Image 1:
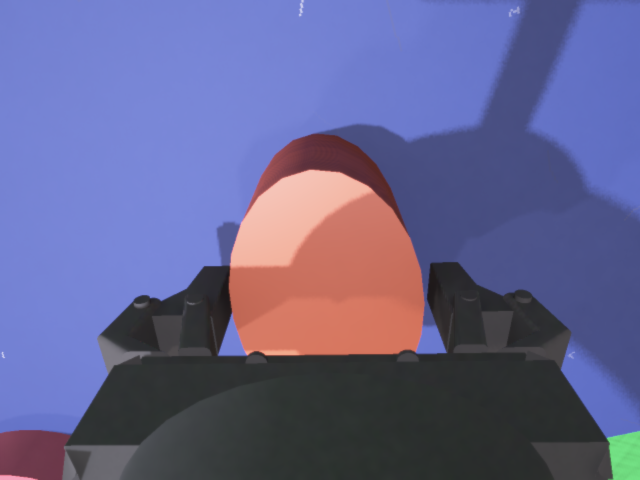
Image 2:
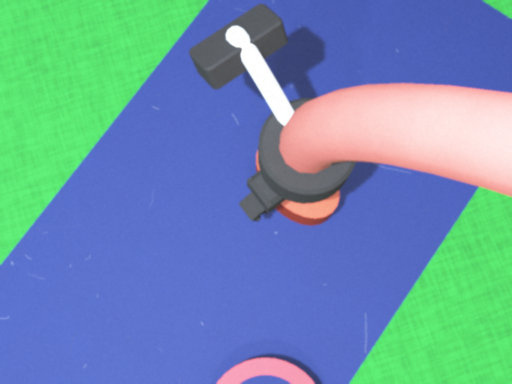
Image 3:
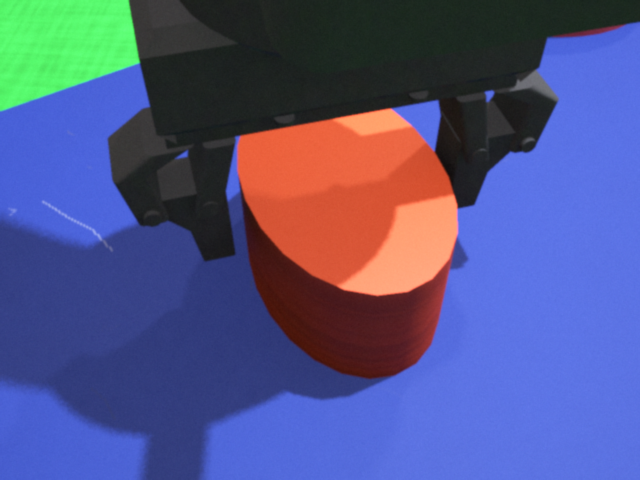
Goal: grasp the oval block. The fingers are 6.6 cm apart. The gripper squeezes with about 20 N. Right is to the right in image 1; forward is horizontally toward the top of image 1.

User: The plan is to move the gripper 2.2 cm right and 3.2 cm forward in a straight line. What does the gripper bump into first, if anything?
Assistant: The oval block
